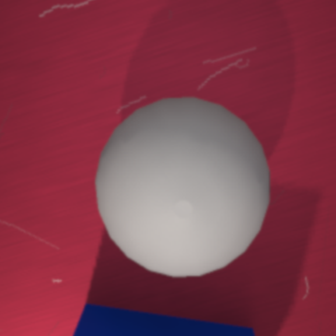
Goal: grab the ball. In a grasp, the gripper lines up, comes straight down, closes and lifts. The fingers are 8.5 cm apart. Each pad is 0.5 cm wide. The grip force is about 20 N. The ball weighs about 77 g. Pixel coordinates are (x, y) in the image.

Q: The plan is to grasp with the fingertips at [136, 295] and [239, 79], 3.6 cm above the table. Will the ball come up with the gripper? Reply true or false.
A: true
